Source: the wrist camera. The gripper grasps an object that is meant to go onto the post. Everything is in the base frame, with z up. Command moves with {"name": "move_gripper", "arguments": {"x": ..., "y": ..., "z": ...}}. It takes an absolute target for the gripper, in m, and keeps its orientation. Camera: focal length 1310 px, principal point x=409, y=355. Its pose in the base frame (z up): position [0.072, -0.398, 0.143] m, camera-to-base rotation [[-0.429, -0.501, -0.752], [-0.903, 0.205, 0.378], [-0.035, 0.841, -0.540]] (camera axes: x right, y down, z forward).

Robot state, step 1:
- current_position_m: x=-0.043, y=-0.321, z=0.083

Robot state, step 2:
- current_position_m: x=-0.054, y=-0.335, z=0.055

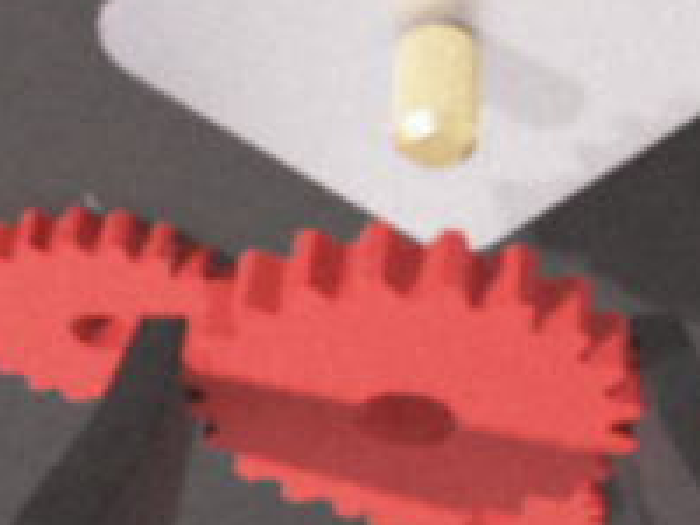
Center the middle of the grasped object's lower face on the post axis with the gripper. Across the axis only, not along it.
{"name": "move_gripper", "arguments": {"x": -0.052, "y": -0.338, "z": 0.055}}
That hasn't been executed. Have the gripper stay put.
{"name": "move_gripper", "arguments": {"x": -0.054, "y": -0.335, "z": 0.055}}
